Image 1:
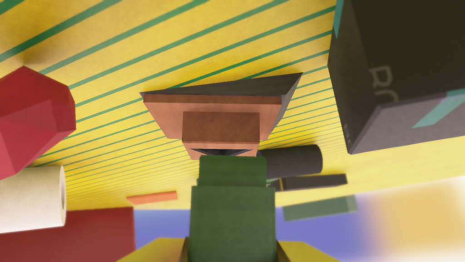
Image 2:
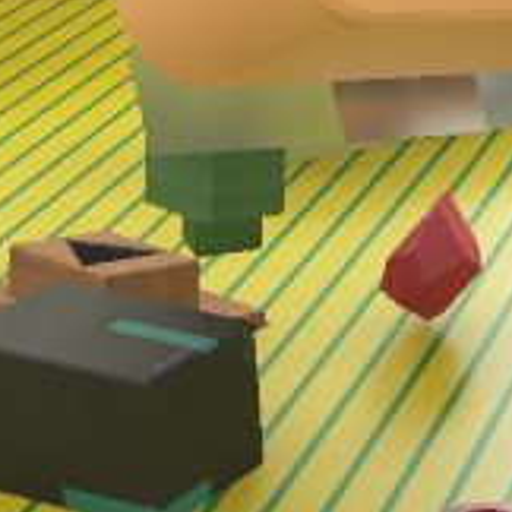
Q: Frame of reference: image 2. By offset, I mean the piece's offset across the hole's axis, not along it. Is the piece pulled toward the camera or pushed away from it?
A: pulled

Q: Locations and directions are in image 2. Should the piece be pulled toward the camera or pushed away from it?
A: pushed

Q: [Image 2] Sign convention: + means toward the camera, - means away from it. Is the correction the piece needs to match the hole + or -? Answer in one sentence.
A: The correction is -.

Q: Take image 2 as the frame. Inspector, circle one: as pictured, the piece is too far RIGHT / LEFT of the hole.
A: Right

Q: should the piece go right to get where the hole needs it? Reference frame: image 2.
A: no
